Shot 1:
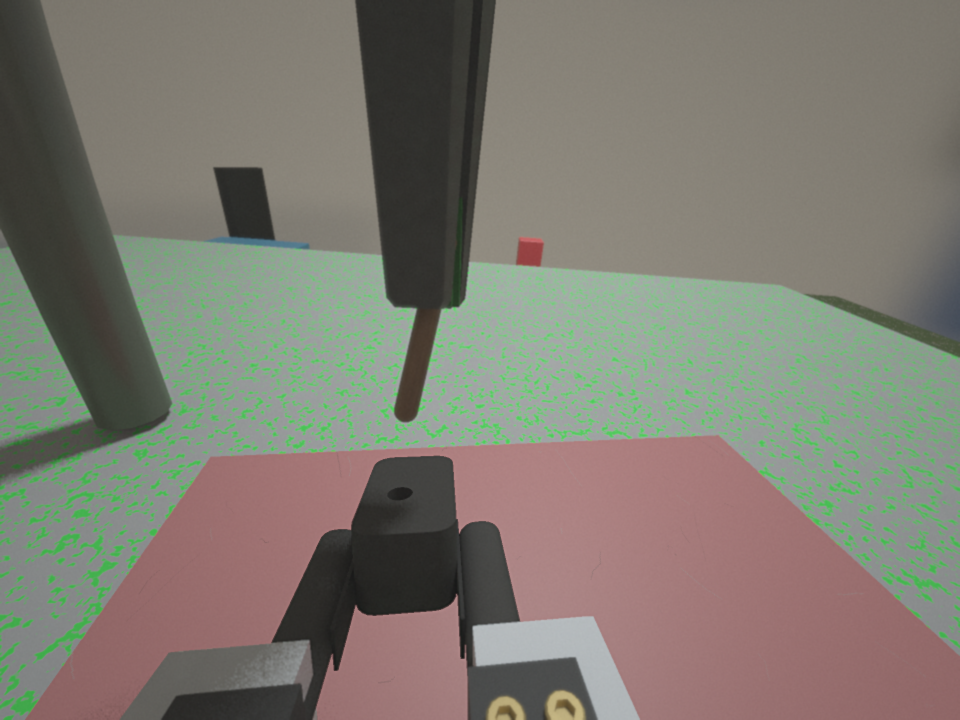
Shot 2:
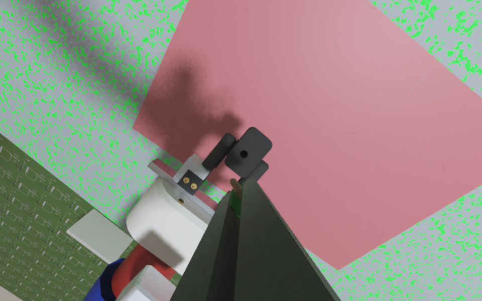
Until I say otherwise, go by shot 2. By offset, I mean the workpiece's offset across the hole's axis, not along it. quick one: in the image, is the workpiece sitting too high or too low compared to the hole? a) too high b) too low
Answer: b

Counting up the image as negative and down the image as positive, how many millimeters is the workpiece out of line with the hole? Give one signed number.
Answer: +14.1 mm

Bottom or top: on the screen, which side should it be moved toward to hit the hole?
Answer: top

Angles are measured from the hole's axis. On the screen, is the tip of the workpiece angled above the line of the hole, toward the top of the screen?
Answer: Yes

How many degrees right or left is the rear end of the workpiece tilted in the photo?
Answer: 16° right.

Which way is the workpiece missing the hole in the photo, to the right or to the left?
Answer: It's missing it to the left.
